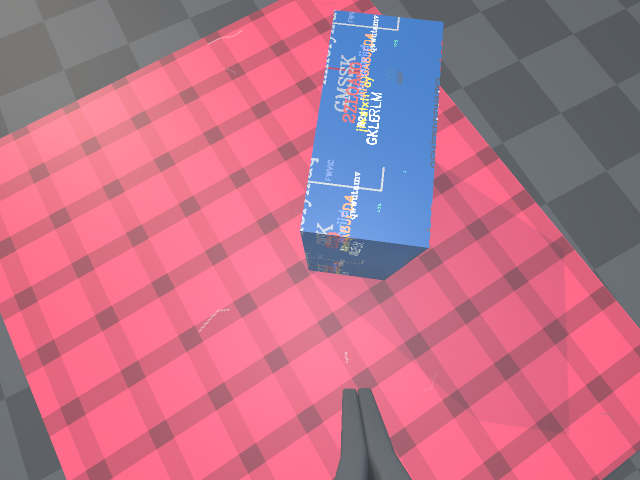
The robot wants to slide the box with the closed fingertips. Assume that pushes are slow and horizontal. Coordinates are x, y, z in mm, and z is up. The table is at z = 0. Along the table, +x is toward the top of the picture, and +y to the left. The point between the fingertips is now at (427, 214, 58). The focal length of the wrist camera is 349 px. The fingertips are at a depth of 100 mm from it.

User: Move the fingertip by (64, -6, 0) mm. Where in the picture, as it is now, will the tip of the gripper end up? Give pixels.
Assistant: (368, 201)

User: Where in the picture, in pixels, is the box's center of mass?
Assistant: (363, 168)

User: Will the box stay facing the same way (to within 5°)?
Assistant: Yes
